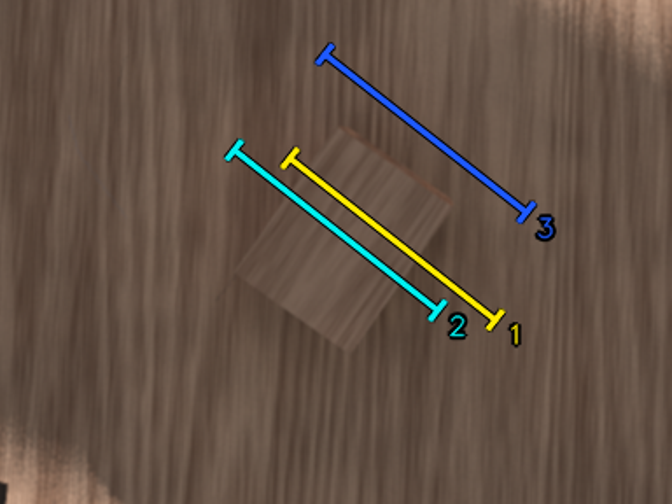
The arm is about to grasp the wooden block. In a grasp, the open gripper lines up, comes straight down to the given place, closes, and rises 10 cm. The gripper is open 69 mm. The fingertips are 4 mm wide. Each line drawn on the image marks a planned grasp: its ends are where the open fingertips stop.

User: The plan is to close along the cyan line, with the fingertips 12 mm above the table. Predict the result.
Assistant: It's held firmly, and lifts cleanly.
